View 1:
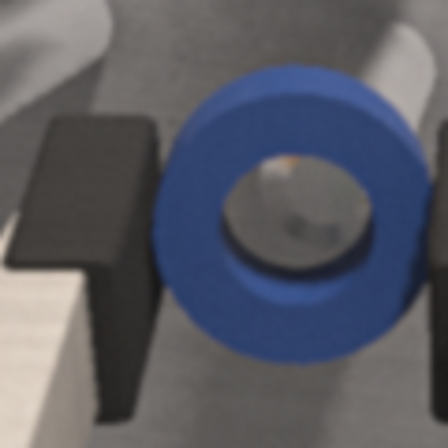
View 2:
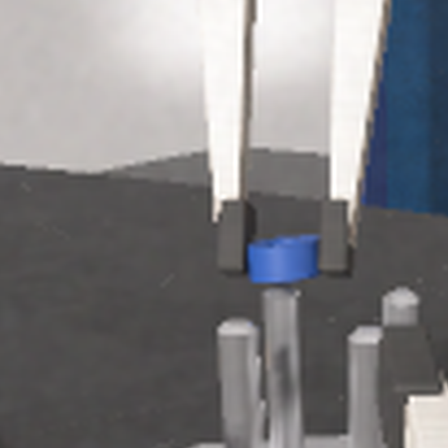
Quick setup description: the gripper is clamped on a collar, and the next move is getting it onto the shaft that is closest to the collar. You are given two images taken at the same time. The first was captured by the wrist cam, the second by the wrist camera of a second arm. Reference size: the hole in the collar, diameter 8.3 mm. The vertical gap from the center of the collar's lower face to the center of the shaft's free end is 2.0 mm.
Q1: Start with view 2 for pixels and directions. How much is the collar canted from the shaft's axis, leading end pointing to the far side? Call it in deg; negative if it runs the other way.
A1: -6

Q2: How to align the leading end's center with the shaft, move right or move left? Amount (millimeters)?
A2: Left, 1 mm
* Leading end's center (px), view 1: [297, 196]
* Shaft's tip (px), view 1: [324, 187]
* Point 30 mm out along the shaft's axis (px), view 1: [268, 293]
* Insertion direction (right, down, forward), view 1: [-0.05, -0.18, 0.98]
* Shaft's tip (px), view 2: [281, 286]
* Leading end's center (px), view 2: [287, 276]
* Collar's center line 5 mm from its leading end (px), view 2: [284, 253]
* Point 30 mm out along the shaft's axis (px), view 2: [275, 144]
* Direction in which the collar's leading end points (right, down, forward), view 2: [0.11, 0.97, 0.24]
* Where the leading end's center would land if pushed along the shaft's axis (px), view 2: [287, 286]
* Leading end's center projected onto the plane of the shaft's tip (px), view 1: [300, 190]
